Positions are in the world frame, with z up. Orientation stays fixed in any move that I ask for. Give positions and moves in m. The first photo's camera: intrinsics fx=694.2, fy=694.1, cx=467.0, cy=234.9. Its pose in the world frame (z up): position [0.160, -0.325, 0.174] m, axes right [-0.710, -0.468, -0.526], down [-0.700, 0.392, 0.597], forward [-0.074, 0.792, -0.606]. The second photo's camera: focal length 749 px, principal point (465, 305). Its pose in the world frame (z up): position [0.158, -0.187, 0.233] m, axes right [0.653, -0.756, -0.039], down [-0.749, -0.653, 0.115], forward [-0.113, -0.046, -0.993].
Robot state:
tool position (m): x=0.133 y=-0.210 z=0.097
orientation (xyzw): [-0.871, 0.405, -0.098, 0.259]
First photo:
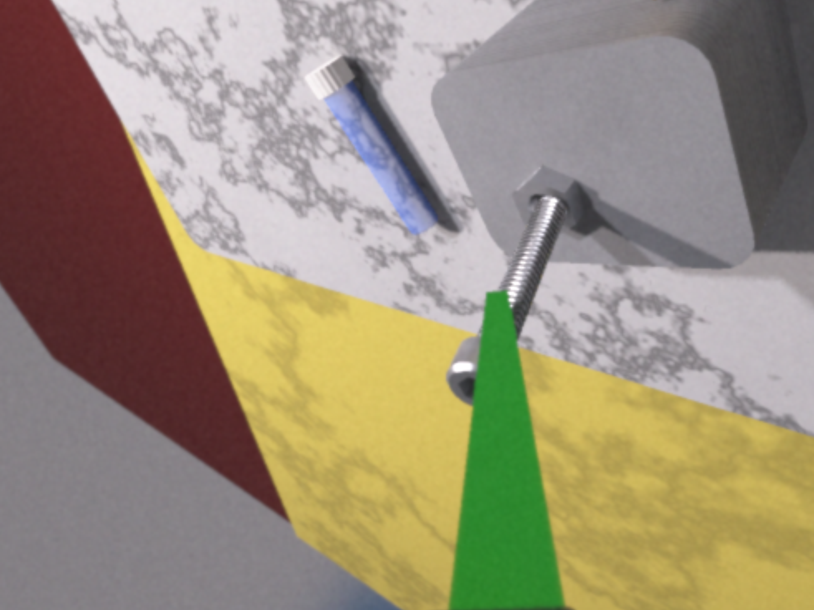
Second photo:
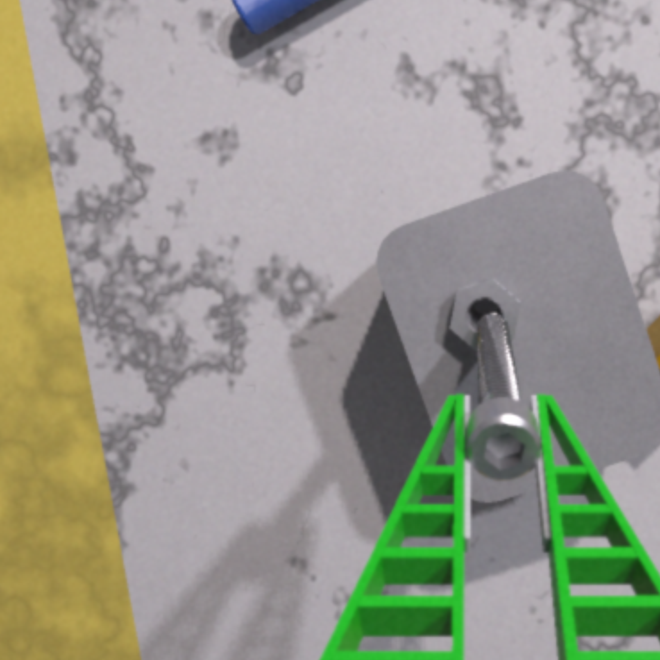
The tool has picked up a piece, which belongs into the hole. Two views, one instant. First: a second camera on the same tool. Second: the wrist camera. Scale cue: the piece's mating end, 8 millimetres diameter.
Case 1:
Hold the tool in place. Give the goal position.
x=0.133 y=-0.210 z=0.097
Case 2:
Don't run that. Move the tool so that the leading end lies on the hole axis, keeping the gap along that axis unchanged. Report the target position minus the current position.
x=0.001 y=0.003 z=0.000
